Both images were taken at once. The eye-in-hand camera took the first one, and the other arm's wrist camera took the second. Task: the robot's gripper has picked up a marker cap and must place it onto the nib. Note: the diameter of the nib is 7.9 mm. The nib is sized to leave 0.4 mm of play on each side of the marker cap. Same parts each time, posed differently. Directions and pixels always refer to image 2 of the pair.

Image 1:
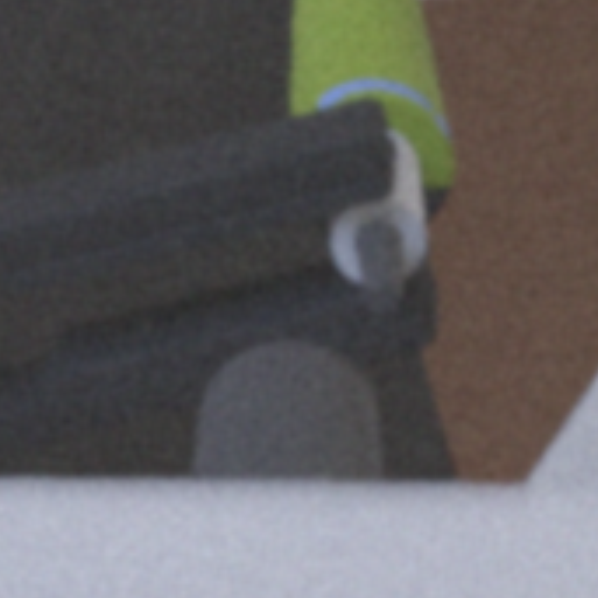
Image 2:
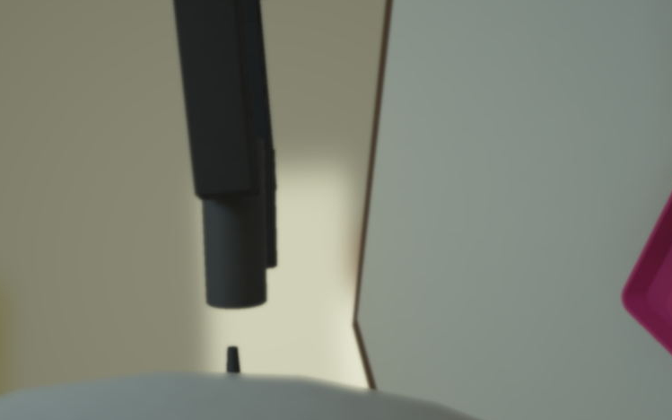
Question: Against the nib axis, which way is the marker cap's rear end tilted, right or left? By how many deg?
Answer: 0 degrees
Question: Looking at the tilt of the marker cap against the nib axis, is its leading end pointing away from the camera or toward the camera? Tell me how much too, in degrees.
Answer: 0 degrees
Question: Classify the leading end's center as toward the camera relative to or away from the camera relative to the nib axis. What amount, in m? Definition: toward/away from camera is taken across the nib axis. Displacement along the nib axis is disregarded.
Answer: Toward, 0.007 m
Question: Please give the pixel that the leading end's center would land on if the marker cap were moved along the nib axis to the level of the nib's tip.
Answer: [238, 359]
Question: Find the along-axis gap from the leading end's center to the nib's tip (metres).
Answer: 0.011 m

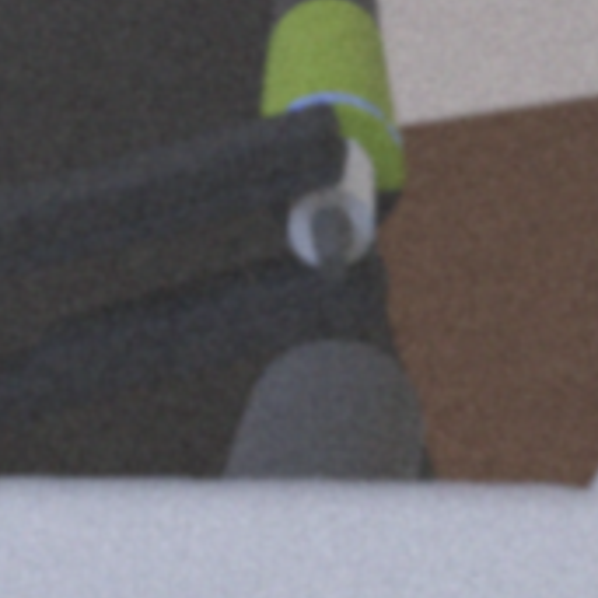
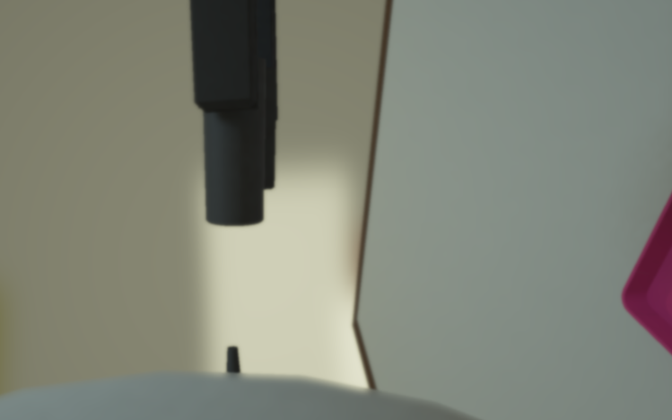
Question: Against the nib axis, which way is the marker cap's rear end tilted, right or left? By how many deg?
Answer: Right, 1 degree
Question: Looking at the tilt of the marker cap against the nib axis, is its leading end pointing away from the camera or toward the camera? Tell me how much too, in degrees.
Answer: Away, 8 degrees
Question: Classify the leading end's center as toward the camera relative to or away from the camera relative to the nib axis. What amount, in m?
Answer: 0.000 m
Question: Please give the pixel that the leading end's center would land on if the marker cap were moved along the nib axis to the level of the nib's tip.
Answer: [239, 347]
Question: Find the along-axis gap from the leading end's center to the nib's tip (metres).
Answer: 0.026 m

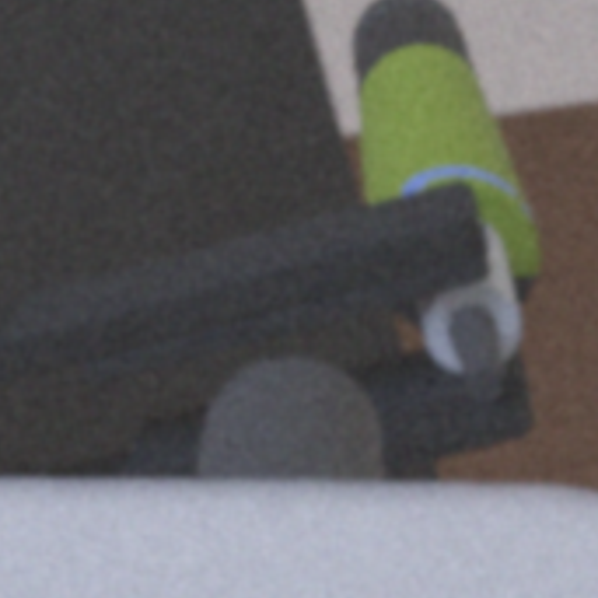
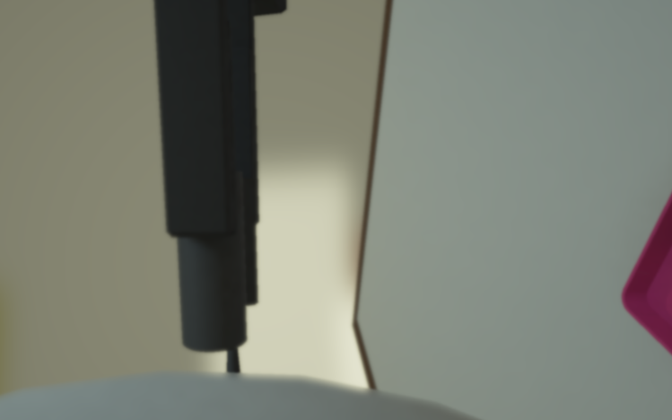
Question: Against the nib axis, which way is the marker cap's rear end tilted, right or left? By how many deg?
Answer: 0 degrees
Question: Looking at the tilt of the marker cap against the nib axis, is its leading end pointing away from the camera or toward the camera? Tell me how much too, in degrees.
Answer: 0 degrees
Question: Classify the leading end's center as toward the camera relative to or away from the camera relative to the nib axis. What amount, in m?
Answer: Toward, 0.013 m
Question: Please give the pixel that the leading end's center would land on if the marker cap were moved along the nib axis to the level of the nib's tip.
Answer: [216, 371]
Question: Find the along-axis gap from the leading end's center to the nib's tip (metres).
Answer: 0.005 m

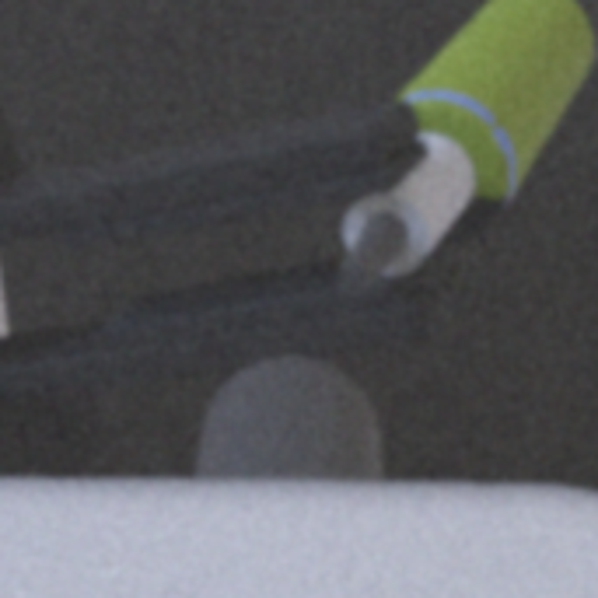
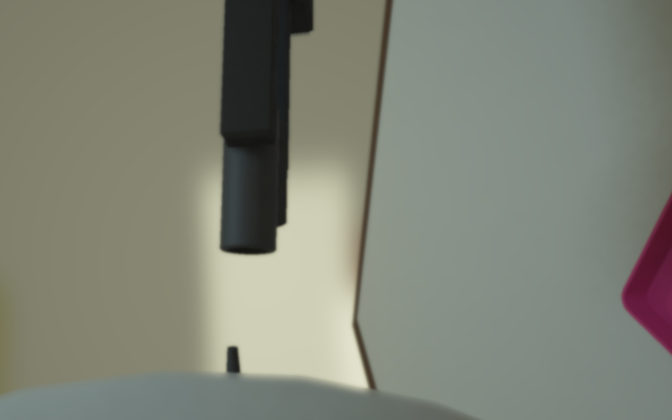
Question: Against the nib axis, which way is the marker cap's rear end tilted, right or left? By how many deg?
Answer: Right, 3 degrees
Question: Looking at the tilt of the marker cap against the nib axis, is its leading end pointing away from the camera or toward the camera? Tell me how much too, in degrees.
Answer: Toward, 16 degrees
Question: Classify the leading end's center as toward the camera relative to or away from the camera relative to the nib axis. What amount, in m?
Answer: 0.000 m
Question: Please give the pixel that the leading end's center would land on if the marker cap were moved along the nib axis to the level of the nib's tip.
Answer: [250, 346]
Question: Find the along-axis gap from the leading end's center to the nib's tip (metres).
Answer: 0.020 m

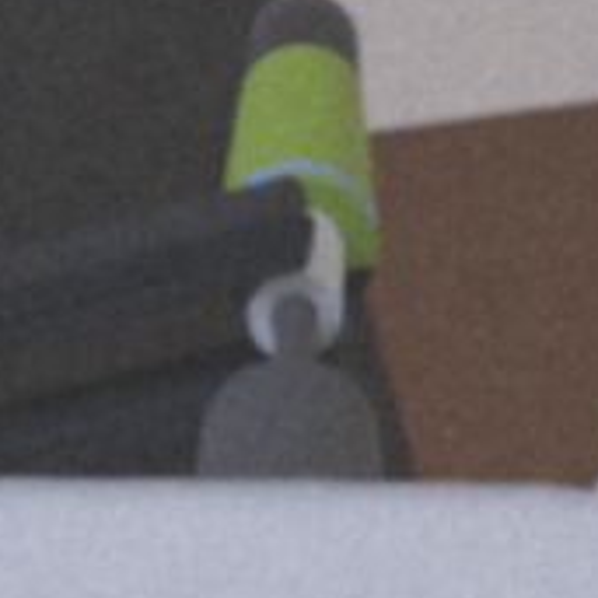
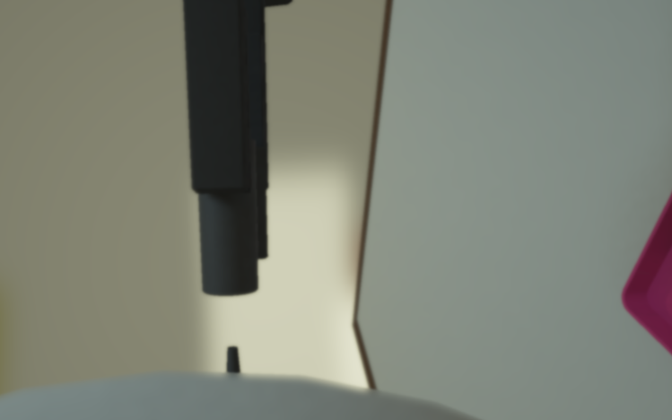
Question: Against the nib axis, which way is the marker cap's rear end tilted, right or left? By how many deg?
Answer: 0 degrees
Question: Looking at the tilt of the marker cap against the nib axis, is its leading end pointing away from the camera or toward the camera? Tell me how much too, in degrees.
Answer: 0 degrees
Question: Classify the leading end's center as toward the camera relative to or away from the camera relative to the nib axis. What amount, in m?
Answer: 0.000 m
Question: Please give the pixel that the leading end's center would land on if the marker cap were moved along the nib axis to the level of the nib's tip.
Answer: [232, 347]
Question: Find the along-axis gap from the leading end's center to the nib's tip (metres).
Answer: 0.012 m

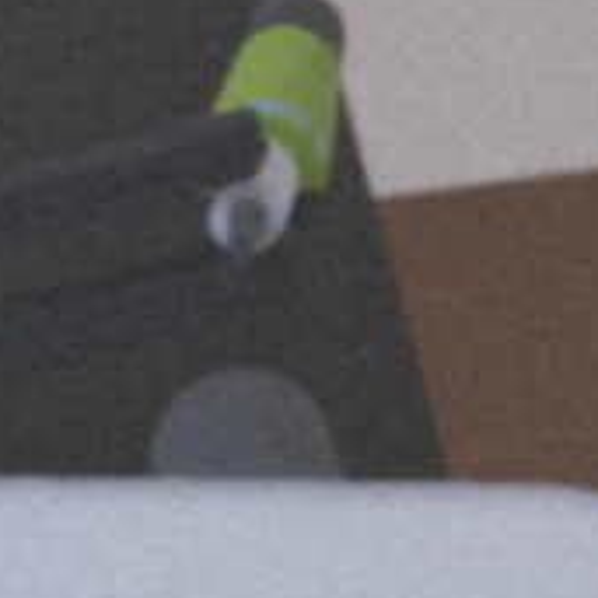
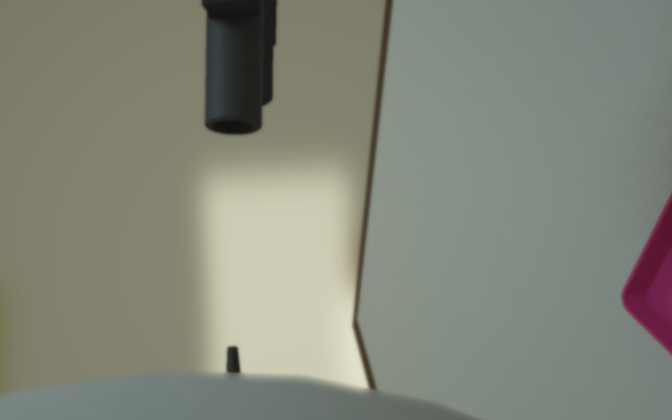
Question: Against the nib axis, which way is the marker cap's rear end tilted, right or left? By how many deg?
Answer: Right, 3 degrees
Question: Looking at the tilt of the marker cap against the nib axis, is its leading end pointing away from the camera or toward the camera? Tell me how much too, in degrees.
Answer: Toward, 9 degrees
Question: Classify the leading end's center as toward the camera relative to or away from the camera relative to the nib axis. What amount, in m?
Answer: Away, 0.003 m
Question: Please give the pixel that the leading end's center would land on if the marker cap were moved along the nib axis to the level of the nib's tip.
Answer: [240, 342]
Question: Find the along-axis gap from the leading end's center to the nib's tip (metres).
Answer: 0.045 m
